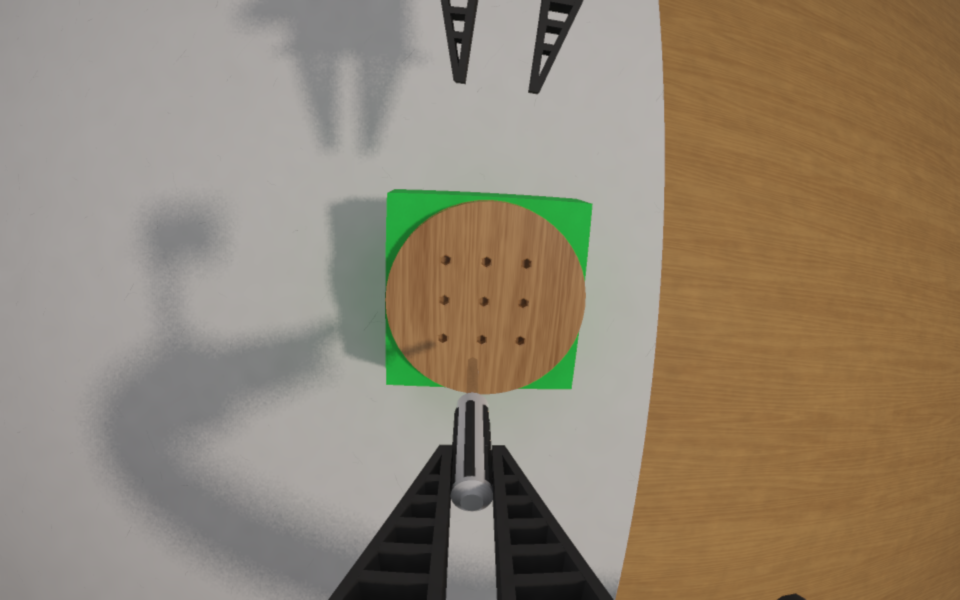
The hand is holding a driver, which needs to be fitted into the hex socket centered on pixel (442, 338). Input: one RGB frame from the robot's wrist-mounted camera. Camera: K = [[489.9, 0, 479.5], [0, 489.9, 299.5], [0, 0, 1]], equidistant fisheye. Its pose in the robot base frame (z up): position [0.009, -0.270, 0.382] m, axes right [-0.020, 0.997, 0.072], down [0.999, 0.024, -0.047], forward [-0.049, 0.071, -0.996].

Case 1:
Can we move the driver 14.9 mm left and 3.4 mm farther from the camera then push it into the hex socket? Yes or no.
No. Swing the driver's rear end 3° right, pivoting on its tip. Turn it 3° clockwise, as seen from its rear end. Then make that move, and slide it straight in.
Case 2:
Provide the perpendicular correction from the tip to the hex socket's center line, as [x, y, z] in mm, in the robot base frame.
[4.0, -14.7, -1.4]
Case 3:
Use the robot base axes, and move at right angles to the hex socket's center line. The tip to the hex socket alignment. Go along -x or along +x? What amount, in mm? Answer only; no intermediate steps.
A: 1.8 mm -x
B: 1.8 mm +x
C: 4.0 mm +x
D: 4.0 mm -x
C
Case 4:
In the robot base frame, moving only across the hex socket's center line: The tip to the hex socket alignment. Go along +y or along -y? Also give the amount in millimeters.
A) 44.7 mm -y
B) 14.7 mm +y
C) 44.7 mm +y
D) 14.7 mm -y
D
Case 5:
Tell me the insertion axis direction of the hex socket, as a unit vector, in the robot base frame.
[-0.32, 0.00, -0.95]
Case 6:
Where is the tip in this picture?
[472, 361]
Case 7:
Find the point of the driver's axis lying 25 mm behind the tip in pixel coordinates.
[472, 386]
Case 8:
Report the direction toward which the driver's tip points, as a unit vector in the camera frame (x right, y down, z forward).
[-0.01, -0.30, 0.95]
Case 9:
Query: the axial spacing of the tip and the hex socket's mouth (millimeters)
41.1
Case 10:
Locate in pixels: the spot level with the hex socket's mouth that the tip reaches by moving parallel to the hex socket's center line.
[469, 332]
